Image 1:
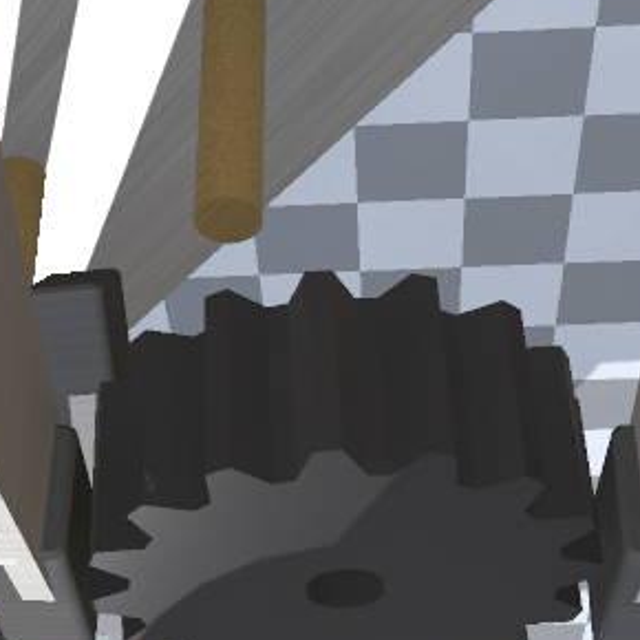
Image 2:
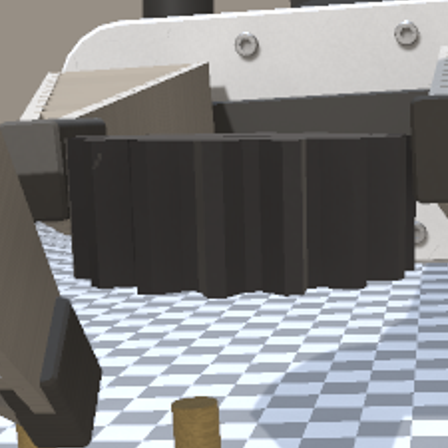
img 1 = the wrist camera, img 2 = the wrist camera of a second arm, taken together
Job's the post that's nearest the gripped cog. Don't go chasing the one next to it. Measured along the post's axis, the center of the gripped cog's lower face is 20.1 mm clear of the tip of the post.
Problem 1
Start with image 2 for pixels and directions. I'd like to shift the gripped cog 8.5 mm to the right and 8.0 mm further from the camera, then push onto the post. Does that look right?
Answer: Not yet. That move goes the wrong way. Swing the gripped cog's tail end 2 degrees to the left, pivoting on its leading end. Move the gripped cog 8.5 mm to the left and 8.0 mm further from the camera. Then push it straight on.
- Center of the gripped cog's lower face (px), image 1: (335, 423)
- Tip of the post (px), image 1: (228, 220)
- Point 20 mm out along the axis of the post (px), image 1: (222, 389)
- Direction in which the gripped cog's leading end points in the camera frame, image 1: [-0.03, -0.85, 0.52]
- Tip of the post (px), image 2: (194, 402)
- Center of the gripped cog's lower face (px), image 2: (246, 268)
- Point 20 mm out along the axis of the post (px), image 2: (184, 265)
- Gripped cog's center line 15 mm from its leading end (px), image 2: (243, 154)
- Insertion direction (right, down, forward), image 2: [0.04, 0.98, 0.21]
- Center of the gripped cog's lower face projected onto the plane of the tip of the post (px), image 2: (256, 413)
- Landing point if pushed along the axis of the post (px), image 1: (333, 256)
